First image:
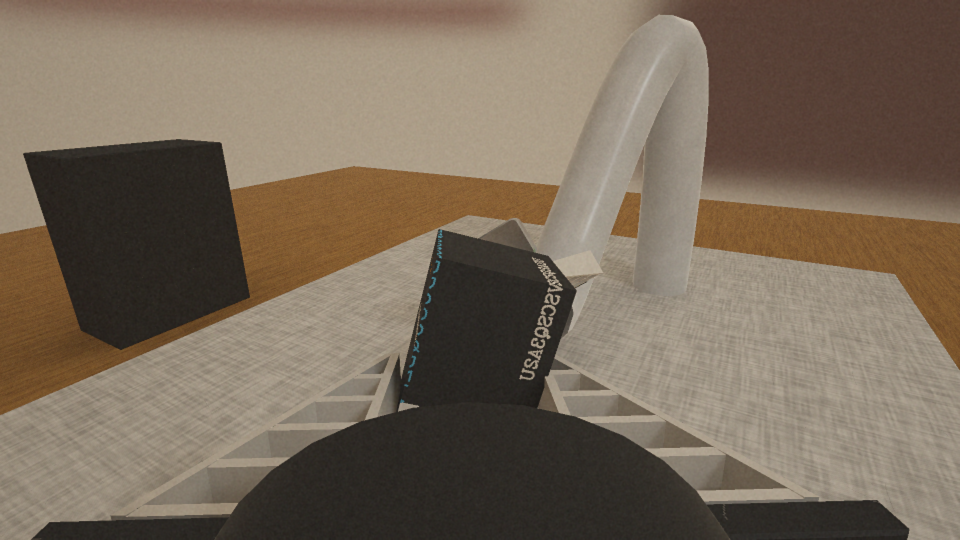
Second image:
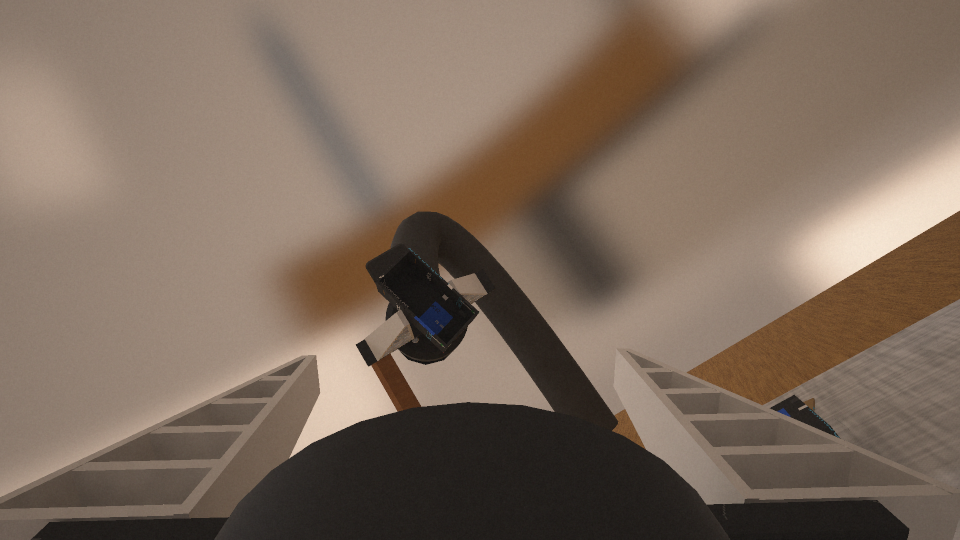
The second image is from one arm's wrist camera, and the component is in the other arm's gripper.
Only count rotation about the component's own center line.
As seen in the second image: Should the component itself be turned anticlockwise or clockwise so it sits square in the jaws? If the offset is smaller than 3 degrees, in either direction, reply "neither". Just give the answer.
clockwise
